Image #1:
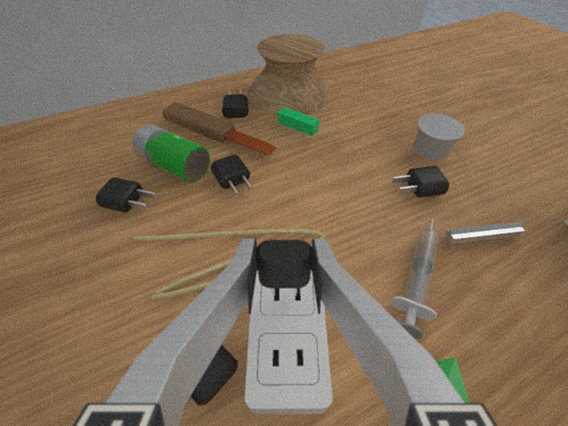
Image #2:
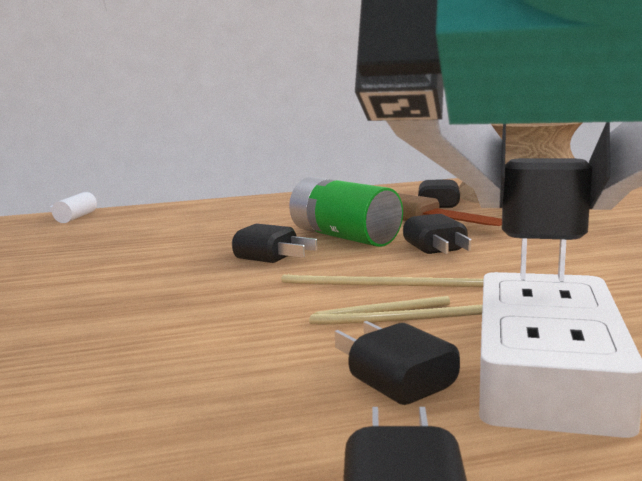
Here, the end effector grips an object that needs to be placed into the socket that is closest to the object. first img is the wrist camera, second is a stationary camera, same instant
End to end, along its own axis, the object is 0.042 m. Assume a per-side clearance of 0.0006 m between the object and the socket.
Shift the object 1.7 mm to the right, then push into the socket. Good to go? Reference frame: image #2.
Yes. It's already straight, so go ahead.

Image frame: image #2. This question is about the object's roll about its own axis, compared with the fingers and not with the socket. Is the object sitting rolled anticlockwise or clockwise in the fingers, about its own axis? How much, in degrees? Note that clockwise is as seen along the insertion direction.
0°

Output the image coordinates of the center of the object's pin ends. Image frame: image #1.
(284, 290)

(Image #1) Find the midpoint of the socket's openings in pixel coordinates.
(287, 294)

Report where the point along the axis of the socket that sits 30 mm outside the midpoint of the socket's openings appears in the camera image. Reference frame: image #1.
(287, 269)

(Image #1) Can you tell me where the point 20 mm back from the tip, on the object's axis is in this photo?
(284, 273)

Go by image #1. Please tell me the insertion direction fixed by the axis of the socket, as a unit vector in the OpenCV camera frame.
[0.00, 0.64, 0.77]

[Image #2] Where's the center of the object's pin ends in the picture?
(541, 278)

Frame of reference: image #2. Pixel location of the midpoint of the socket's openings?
(546, 293)

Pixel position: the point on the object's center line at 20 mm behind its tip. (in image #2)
(544, 223)

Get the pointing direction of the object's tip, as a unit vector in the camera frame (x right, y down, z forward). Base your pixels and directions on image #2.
[0.03, 0.97, 0.24]

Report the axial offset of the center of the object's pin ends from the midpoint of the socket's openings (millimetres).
5.4

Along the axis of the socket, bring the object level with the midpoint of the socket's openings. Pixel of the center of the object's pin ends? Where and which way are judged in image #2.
(540, 293)

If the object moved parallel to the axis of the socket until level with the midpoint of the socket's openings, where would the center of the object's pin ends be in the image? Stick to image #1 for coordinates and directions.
(284, 294)

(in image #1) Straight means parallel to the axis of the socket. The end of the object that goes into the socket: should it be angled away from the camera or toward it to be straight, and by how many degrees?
Away from the camera, 2°

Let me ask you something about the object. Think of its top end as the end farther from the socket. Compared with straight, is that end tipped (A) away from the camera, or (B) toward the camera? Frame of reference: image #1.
A
